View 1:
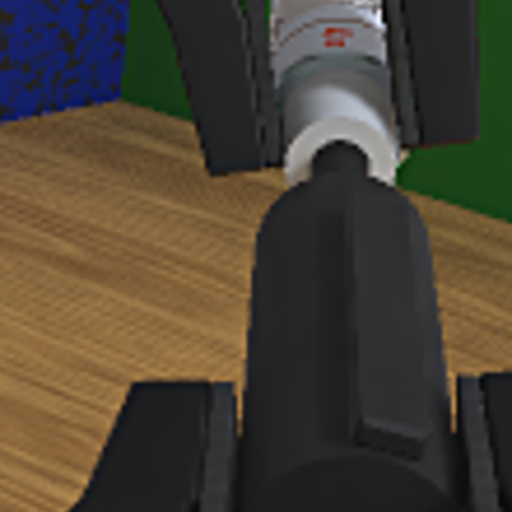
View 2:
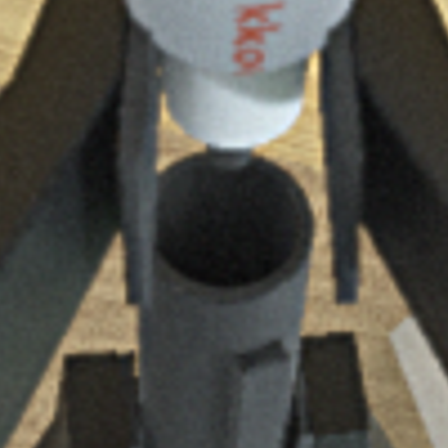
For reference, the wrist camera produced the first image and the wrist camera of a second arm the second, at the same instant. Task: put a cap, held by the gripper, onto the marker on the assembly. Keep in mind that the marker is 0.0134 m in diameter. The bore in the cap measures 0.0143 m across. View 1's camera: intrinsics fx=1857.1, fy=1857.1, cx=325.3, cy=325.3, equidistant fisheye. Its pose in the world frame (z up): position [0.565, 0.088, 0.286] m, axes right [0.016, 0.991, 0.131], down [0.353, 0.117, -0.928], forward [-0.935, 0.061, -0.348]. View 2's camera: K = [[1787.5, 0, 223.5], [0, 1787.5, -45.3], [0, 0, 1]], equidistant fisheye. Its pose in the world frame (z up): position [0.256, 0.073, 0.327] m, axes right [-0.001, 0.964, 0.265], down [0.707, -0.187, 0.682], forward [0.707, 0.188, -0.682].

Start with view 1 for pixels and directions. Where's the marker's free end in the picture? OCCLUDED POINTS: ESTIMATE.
(341, 202)

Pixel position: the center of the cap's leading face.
(342, 252)

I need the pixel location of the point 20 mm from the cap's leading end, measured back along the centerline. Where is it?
(344, 346)

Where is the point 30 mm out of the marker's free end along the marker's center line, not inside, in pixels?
(344, 332)

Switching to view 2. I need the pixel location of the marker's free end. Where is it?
(229, 149)

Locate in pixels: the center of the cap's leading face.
(225, 222)

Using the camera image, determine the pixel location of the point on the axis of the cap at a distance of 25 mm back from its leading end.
(218, 341)

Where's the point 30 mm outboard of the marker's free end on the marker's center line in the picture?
(220, 307)

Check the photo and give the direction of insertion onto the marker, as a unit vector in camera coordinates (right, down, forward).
[0.03, -0.63, -0.77]

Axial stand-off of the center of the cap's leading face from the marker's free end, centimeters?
1.28 cm

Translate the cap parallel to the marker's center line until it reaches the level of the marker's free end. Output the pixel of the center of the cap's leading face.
(229, 149)

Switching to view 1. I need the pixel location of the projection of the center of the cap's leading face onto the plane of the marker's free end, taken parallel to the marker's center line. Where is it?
(341, 202)

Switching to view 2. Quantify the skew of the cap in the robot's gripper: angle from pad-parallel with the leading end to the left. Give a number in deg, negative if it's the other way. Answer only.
0

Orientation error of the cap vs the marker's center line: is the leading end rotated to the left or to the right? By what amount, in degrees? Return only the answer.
0°
